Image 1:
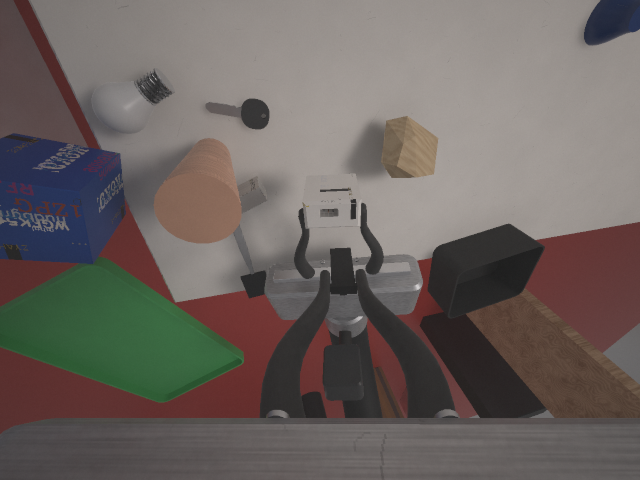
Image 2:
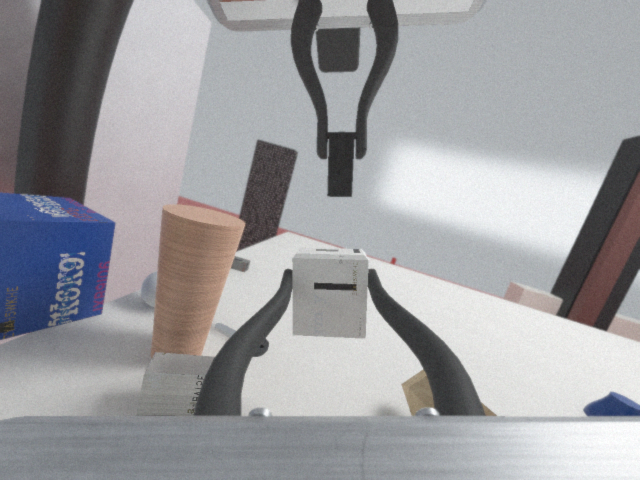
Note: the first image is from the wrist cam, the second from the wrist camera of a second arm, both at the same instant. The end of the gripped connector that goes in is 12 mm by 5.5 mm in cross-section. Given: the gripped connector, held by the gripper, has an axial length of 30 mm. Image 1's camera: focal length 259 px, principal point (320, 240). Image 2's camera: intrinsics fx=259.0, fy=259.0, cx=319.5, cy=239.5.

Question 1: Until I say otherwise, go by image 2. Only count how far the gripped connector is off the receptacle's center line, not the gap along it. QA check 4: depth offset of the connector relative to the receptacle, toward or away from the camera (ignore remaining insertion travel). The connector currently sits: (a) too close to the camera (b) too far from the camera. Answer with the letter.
a
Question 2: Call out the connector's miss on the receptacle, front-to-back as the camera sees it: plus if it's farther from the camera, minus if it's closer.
-9.4 mm
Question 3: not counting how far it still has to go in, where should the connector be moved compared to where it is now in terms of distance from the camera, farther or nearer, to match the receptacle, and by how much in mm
farther, 9.4 mm
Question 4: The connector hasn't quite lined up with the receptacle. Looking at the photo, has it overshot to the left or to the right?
It has overshot to the right.
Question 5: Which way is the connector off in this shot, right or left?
It's off to the right.
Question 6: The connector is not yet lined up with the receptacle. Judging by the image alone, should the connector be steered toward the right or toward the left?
Toward the left
